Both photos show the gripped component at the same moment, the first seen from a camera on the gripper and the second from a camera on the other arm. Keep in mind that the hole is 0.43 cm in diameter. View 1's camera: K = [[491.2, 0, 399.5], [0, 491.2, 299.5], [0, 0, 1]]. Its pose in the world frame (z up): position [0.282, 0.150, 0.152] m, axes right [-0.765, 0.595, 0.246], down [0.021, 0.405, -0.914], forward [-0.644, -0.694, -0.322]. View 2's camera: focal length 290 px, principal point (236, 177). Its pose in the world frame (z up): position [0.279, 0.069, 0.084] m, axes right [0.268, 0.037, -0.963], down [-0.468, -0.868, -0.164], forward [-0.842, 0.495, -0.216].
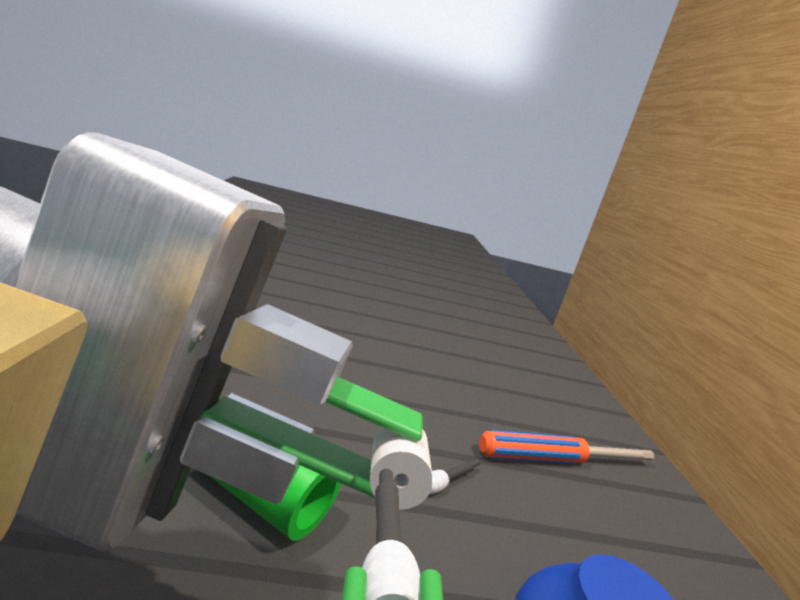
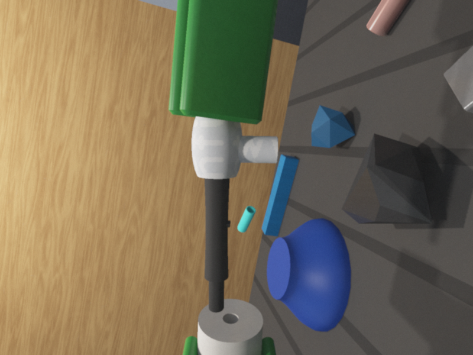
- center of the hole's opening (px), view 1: (401, 480)
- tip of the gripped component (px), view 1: (386, 474)
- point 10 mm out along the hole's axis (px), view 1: (401, 500)
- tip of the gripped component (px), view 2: (216, 308)
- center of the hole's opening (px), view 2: (230, 318)
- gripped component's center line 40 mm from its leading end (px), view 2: (217, 144)
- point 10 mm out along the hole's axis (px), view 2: (231, 284)
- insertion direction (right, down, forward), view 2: [-0.03, 0.98, 0.19]
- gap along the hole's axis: 7.4 mm
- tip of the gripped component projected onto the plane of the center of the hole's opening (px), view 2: (215, 334)
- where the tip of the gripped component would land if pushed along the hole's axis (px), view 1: (386, 461)

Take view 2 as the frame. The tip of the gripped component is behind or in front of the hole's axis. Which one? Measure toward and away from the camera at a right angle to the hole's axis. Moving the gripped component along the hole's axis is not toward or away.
in front

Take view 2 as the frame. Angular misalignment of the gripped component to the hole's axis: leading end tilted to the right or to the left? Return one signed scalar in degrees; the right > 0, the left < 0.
0.8

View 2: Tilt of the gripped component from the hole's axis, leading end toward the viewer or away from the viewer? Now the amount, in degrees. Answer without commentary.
toward, 2.0°
